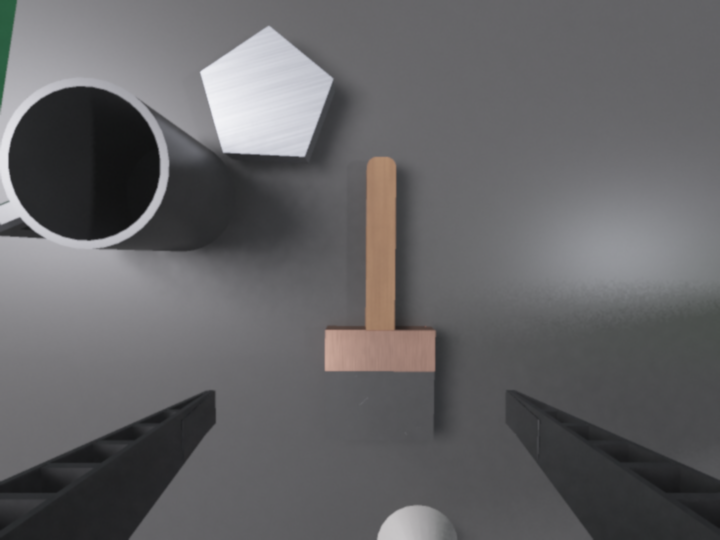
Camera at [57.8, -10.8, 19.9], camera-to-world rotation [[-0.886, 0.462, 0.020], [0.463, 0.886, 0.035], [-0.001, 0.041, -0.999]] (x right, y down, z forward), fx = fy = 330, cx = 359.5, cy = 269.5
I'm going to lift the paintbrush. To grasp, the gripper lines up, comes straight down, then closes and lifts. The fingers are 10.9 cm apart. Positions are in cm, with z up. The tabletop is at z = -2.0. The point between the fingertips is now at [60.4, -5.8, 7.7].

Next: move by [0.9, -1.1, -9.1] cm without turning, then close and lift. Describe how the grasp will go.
A finger hits the paintbrush on the way in.

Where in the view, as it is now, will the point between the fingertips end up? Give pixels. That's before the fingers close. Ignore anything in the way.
[340, 334]

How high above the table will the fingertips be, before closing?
0.6 cm
